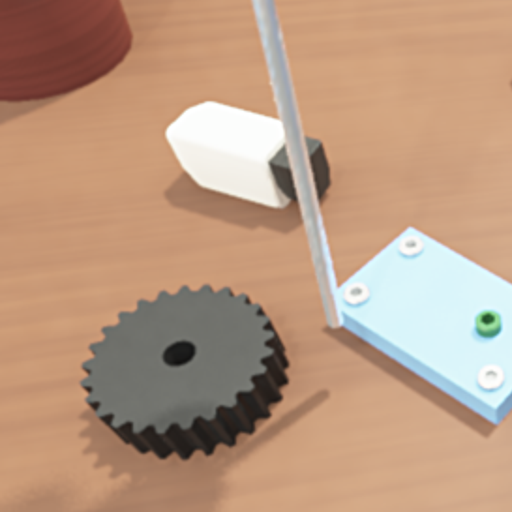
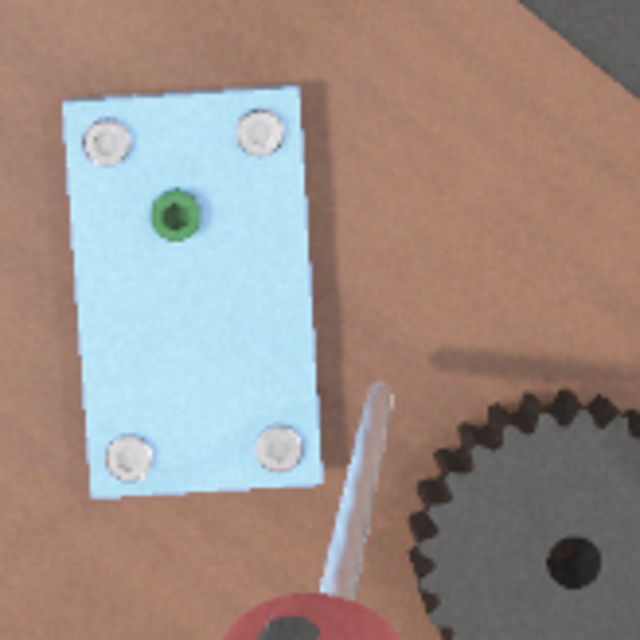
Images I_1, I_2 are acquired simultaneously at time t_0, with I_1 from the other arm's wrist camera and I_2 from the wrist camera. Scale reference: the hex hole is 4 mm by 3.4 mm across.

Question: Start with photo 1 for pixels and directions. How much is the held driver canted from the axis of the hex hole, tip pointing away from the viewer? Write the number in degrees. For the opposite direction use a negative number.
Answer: -8.8
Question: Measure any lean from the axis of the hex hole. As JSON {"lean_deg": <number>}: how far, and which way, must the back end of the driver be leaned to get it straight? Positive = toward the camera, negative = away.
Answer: {"lean_deg": 8.8}
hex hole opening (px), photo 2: (175, 217)
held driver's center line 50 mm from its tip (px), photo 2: (349, 535)
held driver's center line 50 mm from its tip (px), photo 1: (289, 116)
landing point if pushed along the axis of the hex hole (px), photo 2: (376, 381)
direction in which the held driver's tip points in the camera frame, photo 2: [0.18, -0.19, 0.97]
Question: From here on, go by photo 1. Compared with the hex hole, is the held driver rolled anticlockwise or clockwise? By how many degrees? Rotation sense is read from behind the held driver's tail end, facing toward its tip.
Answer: Unclear from this view: probably between 10.0 degrees clockwise and 25.0 degrees anticlockwise. A closer look or another angle would help.
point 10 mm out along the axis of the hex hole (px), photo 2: (175, 227)
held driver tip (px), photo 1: (335, 323)
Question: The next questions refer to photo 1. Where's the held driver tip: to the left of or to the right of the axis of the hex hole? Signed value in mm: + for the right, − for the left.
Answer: -34
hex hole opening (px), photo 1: (487, 318)
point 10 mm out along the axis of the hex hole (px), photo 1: (485, 292)
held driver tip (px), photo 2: (381, 392)
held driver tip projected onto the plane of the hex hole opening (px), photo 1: (342, 340)
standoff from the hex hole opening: 6 mm
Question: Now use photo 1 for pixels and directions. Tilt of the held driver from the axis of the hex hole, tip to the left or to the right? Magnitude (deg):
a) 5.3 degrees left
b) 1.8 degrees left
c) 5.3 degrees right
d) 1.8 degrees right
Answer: a
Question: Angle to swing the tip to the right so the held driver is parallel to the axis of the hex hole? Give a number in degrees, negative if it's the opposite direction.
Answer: 5.3
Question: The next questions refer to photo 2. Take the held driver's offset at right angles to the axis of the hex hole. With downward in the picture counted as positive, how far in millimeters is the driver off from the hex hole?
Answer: +22 mm
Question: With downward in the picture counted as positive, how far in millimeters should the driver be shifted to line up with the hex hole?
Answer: -22 mm
